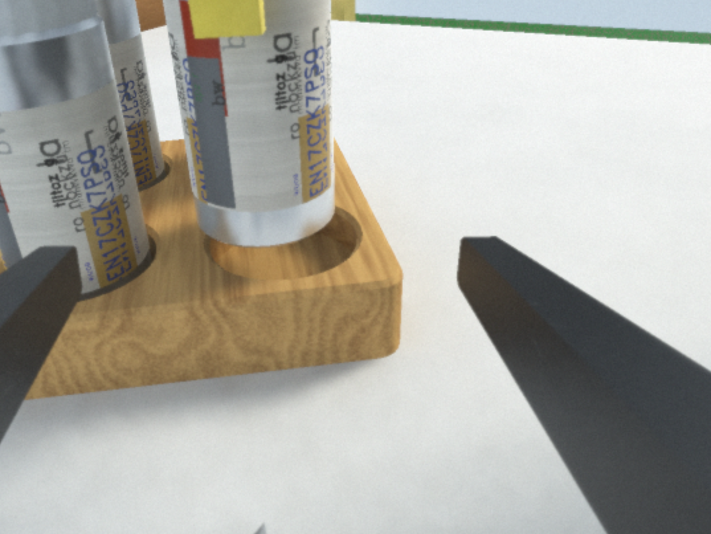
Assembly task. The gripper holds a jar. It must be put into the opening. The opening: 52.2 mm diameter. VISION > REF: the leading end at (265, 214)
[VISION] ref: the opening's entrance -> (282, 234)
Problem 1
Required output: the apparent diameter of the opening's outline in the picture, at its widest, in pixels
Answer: 148 px

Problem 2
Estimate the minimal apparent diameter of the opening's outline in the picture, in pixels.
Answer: 76 px

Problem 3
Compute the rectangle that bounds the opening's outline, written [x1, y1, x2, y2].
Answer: [209, 200, 356, 276]

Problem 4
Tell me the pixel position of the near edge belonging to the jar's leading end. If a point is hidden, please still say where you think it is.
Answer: (267, 247)

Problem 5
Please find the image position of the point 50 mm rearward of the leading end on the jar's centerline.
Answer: (253, 70)

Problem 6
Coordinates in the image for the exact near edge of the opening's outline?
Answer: (286, 276)

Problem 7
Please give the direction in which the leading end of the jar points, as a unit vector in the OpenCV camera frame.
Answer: [0.07, 0.88, 0.48]

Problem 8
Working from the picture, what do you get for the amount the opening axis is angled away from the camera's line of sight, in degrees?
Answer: 60°

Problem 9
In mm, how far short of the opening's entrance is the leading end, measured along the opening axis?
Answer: 9 mm

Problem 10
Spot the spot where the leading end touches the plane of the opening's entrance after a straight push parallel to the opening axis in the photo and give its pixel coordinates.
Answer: (267, 236)

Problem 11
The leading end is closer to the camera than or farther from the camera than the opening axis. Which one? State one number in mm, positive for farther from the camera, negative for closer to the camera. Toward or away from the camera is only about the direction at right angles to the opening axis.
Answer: -1
